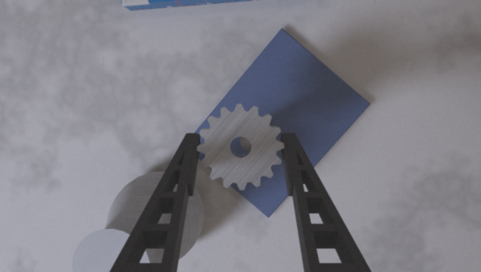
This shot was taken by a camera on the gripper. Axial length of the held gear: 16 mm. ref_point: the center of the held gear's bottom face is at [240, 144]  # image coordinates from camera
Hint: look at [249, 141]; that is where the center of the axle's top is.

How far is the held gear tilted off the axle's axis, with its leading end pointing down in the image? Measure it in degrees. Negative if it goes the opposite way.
2
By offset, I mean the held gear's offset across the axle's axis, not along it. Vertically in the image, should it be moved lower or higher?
Higher
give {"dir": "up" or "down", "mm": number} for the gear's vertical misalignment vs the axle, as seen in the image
{"dir": "down", "mm": 1.2}
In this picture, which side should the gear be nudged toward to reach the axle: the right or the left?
It should be nudged toward the right.
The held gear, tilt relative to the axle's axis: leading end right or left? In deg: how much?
5 degrees left
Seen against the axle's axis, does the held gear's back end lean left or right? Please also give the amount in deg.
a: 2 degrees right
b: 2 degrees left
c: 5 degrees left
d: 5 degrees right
d
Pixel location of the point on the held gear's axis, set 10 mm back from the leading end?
[240, 146]
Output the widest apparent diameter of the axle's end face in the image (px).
18
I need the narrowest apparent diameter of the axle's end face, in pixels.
18
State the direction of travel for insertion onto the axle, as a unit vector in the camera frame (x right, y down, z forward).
[0.08, -0.10, 0.99]
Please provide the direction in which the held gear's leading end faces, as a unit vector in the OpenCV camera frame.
[0.00, -0.07, 1.00]
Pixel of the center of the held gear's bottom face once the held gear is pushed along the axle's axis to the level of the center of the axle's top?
[240, 143]
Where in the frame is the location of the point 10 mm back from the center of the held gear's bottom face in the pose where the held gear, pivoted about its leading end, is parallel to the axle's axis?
[238, 146]
